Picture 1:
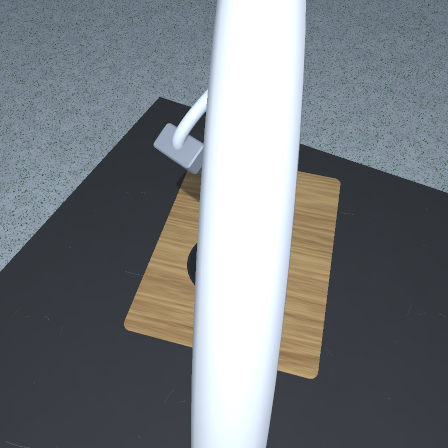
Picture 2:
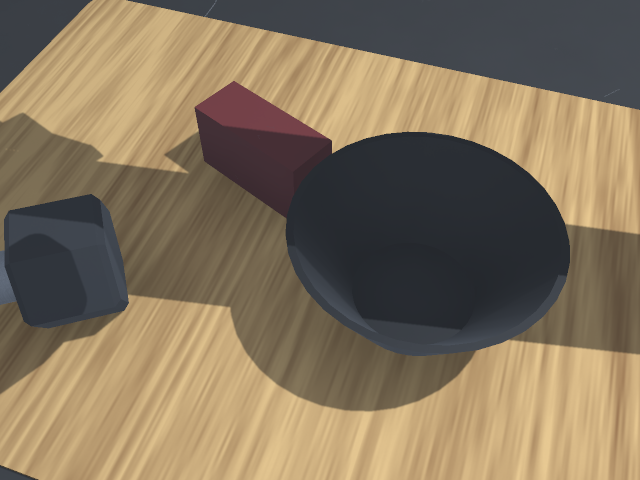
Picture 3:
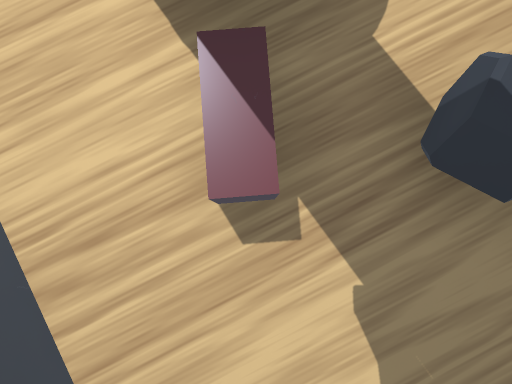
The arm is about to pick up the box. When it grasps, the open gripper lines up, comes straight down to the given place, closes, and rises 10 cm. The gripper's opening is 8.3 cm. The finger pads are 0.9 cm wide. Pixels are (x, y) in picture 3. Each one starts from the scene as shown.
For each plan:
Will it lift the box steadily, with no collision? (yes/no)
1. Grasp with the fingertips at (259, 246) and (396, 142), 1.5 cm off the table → no
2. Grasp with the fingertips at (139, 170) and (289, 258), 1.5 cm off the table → no
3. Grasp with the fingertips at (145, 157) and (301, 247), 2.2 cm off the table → no
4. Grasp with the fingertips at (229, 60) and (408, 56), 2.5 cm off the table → no
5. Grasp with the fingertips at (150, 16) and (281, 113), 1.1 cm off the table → no
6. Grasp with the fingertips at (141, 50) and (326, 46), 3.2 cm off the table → yes
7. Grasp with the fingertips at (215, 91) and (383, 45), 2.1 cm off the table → no
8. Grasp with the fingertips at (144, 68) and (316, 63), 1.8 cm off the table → yes
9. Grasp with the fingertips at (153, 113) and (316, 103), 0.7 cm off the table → yes
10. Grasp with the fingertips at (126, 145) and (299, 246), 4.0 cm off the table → no
